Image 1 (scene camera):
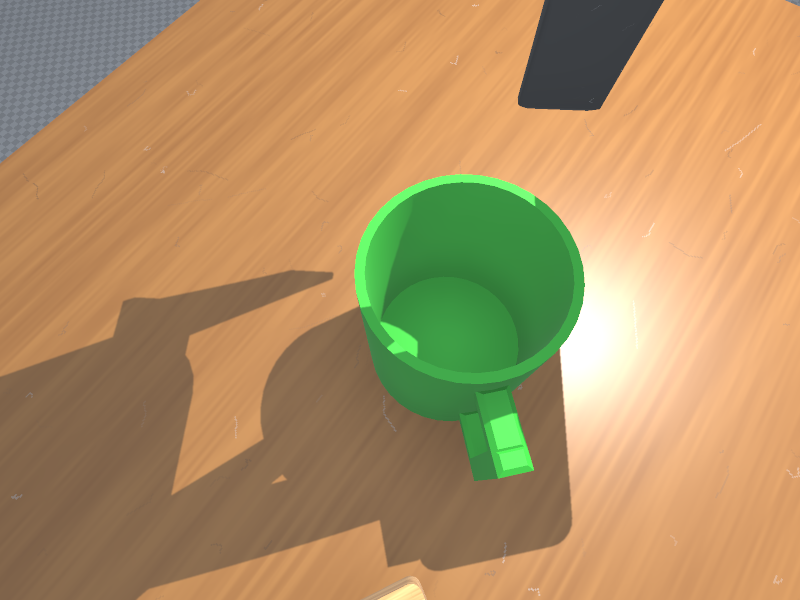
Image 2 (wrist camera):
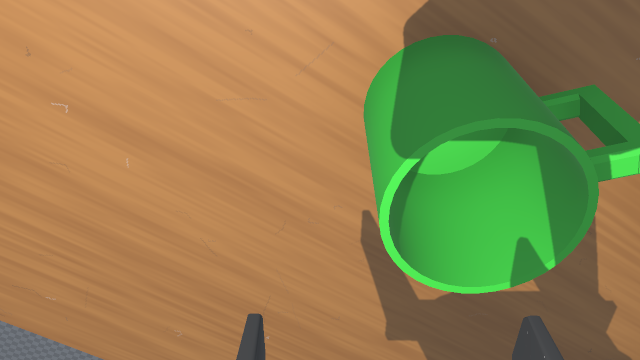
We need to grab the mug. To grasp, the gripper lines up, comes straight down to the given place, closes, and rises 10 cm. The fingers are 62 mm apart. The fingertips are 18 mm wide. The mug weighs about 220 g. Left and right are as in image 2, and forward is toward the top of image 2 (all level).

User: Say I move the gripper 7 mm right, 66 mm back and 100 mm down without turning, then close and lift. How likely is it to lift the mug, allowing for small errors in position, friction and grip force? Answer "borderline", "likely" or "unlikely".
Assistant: unlikely

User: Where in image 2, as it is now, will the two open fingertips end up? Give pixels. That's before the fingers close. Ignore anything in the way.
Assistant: (307, 263) and (437, 264)

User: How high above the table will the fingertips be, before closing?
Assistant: 55 mm
